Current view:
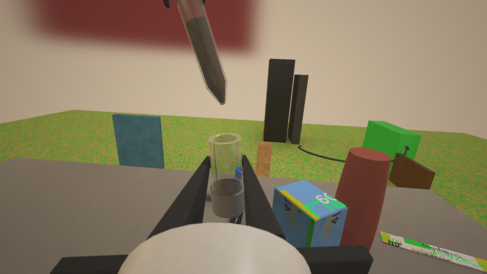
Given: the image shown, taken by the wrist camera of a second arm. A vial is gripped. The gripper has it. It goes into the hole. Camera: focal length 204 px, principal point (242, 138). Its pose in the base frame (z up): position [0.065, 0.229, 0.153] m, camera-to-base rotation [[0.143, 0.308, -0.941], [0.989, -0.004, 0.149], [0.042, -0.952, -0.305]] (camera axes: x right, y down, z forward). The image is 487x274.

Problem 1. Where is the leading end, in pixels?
(223, 104)
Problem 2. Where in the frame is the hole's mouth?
(224, 138)
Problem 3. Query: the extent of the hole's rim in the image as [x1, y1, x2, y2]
[213, 134, 236, 142]
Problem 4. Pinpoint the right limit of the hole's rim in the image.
(236, 137)
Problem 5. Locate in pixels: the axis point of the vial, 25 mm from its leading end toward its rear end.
(209, 61)
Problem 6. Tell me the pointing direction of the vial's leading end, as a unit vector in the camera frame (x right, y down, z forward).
[0.28, 0.90, 0.34]
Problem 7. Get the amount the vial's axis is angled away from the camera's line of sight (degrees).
81
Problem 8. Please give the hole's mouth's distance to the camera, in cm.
13.8 cm
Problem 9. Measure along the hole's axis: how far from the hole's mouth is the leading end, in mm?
24 mm
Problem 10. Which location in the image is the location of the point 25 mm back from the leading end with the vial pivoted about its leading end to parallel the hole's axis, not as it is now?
(220, 59)
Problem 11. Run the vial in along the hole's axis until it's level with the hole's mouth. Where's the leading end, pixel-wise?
(225, 141)
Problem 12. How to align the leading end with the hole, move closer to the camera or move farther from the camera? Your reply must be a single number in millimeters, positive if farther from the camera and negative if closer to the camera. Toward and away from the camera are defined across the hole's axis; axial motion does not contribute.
7
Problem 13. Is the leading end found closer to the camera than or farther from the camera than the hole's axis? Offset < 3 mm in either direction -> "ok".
closer
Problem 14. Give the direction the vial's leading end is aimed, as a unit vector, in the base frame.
[0.00, 0.33, -0.94]
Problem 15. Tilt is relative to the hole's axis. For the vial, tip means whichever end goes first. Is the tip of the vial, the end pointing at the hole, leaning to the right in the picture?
Yes
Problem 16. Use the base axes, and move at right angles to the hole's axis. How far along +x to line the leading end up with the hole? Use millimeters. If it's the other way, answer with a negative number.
-7
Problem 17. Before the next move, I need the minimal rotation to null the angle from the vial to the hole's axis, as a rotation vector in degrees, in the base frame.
[-15, 1, 1]
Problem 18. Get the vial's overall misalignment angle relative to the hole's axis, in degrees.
15
